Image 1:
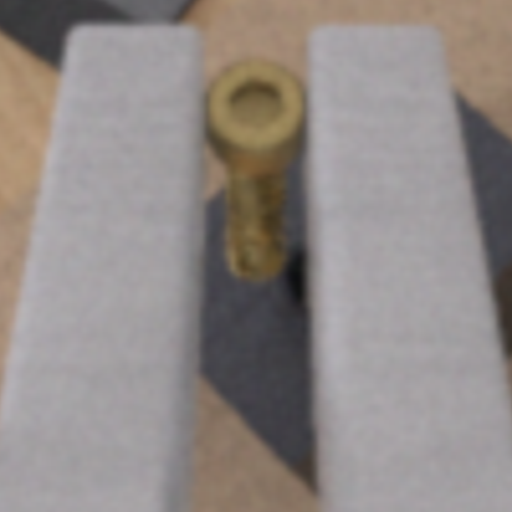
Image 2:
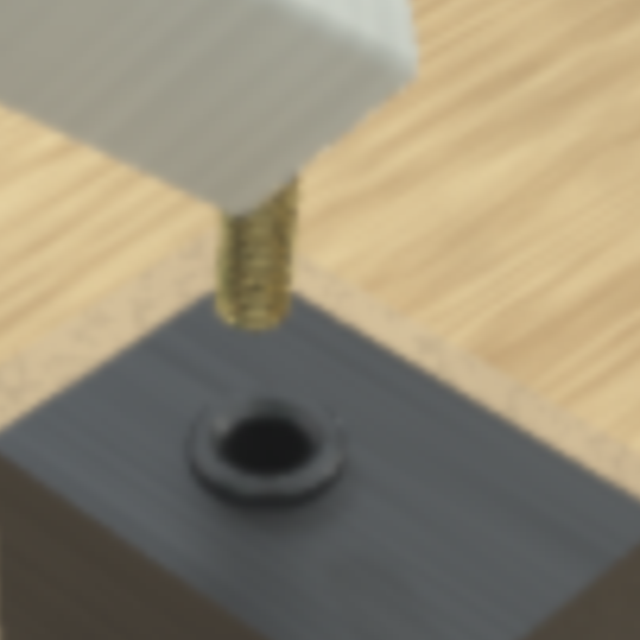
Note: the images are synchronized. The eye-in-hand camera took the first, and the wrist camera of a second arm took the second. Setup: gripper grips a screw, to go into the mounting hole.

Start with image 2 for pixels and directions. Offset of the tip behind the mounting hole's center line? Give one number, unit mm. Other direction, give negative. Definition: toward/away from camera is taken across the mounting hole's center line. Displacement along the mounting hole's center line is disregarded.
5
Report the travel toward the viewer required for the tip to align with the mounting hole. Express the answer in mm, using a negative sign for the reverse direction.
5
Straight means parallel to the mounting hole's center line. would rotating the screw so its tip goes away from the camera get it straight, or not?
no
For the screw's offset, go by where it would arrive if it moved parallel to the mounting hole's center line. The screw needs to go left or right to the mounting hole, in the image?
Right
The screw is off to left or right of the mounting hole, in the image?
Left
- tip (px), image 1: (256, 256)
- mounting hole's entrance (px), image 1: (316, 273)
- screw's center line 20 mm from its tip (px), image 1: (256, 194)
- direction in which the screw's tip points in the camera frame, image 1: [0.00, 0.55, 0.84]
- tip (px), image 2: (253, 303)
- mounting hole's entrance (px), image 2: (266, 437)
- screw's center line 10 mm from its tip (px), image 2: (258, 220)
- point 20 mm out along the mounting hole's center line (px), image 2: (270, 235)
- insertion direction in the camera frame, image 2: [0.03, 0.75, 0.66]
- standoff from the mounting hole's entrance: 10 mm
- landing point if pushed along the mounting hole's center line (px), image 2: (251, 398)
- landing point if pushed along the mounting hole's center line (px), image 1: (275, 282)
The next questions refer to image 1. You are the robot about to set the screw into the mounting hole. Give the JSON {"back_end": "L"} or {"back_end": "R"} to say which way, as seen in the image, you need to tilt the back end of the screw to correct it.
{"back_end": "L"}
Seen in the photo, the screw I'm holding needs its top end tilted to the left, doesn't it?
Yes
